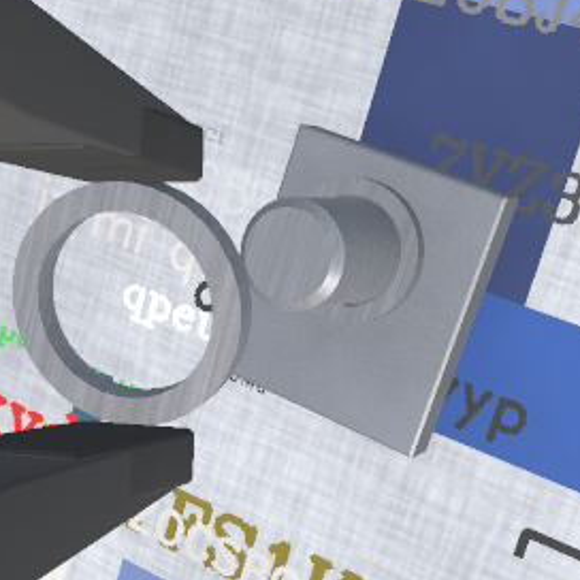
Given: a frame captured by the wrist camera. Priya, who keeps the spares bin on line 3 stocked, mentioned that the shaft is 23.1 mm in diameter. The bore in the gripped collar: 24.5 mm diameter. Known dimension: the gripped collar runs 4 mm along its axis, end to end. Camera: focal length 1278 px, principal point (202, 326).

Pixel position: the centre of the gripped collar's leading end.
(136, 299)
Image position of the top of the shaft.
(287, 255)
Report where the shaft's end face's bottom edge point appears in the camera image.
(291, 302)
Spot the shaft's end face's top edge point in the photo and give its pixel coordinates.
(282, 207)
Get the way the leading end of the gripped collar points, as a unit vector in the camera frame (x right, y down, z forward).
[0.37, -0.25, 0.90]
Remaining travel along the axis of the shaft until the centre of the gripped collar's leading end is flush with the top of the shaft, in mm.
89.3 mm
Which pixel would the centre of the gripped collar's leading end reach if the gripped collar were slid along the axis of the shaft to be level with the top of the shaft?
(385, 270)
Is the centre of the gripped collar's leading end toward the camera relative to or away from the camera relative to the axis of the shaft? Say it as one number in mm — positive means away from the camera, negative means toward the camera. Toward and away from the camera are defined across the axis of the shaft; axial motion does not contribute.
-20.5
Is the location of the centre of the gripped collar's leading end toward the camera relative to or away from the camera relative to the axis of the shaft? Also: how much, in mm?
20.5 mm toward
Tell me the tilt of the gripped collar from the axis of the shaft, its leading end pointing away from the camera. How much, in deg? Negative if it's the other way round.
6
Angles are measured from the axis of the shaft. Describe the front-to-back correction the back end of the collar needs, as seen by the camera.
Leaning away from the camera
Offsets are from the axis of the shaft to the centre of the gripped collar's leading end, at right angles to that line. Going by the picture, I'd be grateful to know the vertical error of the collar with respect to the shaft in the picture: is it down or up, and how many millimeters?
Down, 4.8 mm
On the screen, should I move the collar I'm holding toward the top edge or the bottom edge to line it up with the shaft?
top
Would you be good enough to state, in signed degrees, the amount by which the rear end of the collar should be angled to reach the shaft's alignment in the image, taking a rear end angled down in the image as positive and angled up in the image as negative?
-10°
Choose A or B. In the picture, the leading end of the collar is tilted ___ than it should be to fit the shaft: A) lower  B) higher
B
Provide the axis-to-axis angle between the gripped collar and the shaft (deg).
12
